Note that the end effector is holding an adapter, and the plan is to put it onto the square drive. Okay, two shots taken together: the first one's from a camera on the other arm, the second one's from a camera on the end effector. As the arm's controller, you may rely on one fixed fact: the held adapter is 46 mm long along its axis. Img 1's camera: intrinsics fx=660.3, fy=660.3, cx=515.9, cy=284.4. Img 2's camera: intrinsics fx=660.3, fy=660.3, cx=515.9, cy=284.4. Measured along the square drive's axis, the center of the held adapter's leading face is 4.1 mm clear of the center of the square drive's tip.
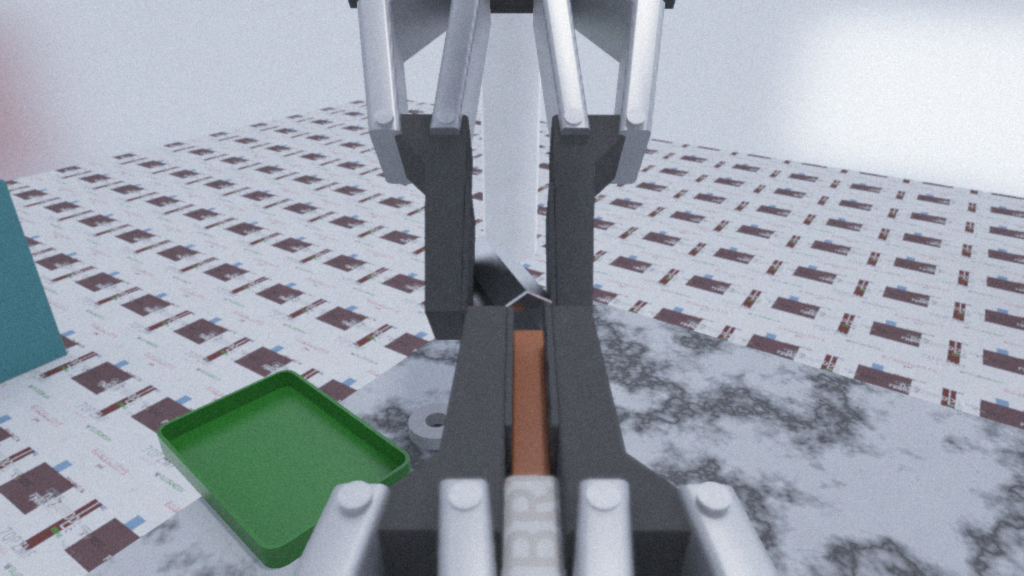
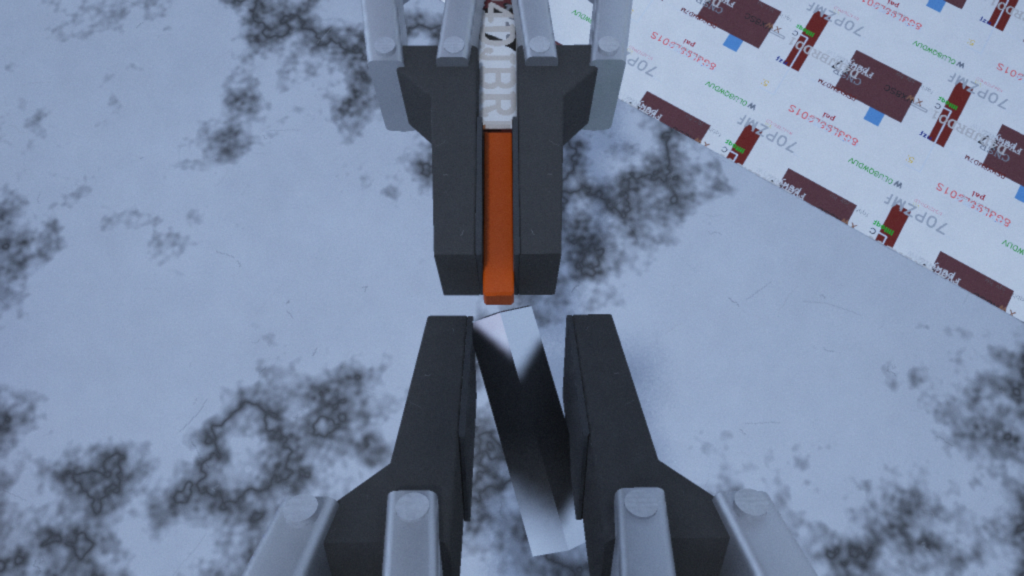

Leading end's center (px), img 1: (528, 323)
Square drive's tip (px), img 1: (528, 340)
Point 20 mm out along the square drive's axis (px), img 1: (527, 288)
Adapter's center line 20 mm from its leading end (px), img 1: (505, 292)
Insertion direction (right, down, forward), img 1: [0.00, 0.56, -0.83]
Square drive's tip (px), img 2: (498, 300)
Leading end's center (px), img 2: (498, 316)
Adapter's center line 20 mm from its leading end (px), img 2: (526, 411)
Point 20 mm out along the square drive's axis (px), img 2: (499, 394)
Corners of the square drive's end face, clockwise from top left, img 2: (485, 295), (511, 295), (511, 304), (486, 305)
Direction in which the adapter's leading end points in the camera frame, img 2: [-0.28, -0.95, 0.15]
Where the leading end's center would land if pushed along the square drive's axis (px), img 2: (498, 297)
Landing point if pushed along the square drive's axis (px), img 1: (528, 334)
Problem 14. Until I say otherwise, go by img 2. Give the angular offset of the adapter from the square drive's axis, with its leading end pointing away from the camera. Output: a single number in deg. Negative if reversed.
-13.3
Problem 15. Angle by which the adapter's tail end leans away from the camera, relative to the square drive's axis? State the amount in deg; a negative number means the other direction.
13.3
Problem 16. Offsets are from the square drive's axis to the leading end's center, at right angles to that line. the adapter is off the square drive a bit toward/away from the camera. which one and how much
toward, 2 mm
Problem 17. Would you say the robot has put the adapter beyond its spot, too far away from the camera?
No
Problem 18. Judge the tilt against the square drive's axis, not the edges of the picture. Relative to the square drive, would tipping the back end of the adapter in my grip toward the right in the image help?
No
